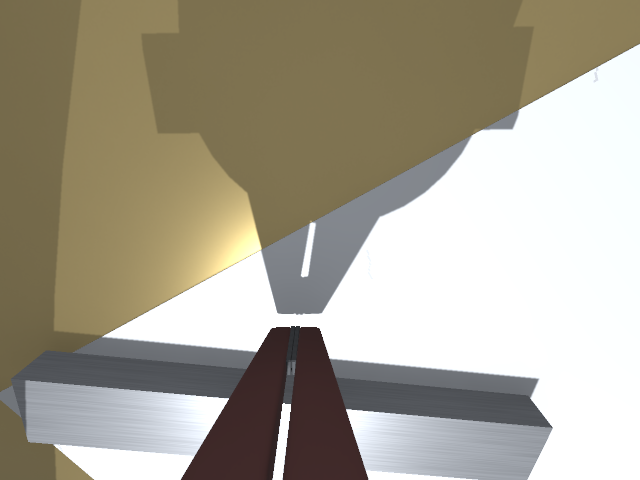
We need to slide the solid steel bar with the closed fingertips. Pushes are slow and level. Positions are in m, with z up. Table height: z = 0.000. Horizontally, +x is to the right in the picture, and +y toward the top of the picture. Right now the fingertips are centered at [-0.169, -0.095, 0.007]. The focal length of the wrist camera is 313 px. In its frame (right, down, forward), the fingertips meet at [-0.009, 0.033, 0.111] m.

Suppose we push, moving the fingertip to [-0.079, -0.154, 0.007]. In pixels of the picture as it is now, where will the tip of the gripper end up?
[516, 450]

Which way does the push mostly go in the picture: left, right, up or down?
right

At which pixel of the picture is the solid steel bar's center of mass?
[288, 417]

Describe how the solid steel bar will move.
It slides, and turns clockwise by about 10° (seen from above).

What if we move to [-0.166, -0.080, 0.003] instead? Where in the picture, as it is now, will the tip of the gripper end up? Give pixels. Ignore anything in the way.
[304, 286]

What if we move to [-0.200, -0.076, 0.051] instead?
[128, 381]
